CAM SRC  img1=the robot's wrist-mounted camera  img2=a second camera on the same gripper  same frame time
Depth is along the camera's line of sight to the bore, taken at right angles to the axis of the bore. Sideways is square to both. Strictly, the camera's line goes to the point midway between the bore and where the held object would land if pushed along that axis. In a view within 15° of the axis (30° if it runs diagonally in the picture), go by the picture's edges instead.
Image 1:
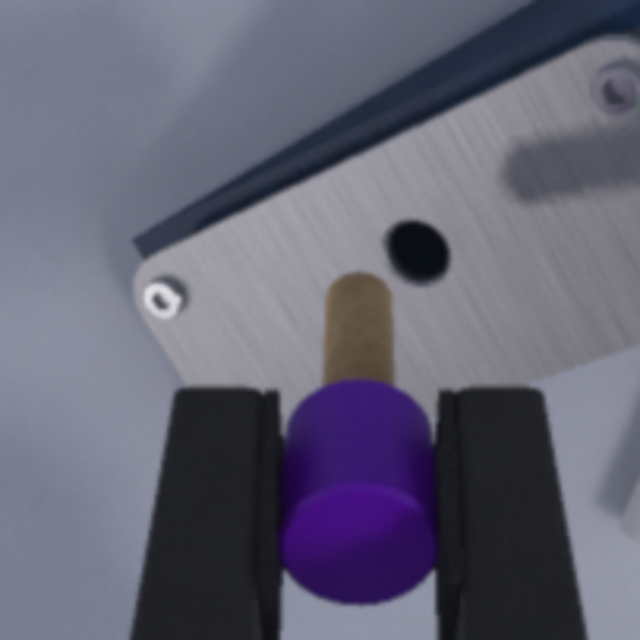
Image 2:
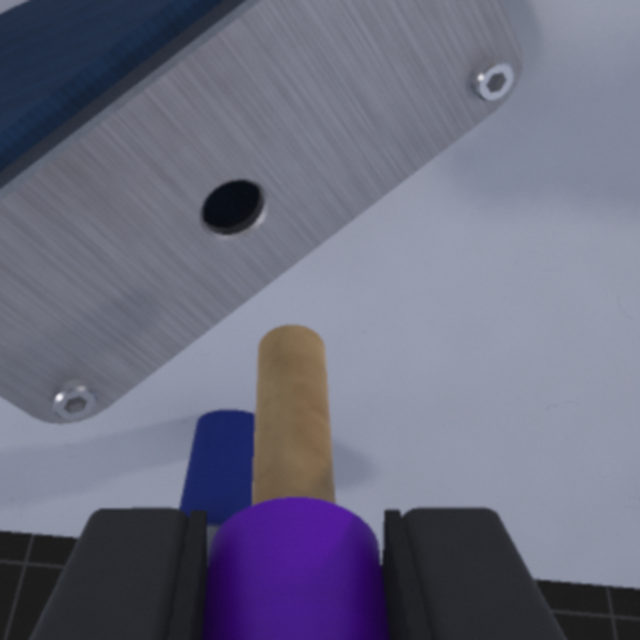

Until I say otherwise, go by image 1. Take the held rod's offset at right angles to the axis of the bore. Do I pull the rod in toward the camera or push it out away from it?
Push it out away from the camera, 4 mm.
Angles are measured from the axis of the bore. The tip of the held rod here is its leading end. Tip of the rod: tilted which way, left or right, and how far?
20° to the left
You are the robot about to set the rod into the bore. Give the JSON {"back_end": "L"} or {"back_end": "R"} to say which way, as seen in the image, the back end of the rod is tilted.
{"back_end": "R"}
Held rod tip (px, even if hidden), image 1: [358, 296]
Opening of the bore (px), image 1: [416, 253]
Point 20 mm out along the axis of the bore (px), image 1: [355, 329]
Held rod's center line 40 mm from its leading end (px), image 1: [358, 546]
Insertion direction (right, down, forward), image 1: [0.36, -0.48, 0.80]
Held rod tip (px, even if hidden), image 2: [291, 345]
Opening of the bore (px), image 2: [234, 210]
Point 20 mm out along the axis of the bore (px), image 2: [295, 315]
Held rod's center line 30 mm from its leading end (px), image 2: [295, 612]
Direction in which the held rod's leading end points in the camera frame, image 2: [-0.02, -0.48, 0.88]
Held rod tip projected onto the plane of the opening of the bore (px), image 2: [232, 237]
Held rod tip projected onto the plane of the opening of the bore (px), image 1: [419, 222]
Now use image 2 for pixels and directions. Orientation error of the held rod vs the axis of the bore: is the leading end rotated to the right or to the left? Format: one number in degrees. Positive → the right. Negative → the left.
18
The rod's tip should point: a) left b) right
a
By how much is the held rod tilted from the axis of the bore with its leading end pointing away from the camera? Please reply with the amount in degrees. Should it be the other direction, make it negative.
12
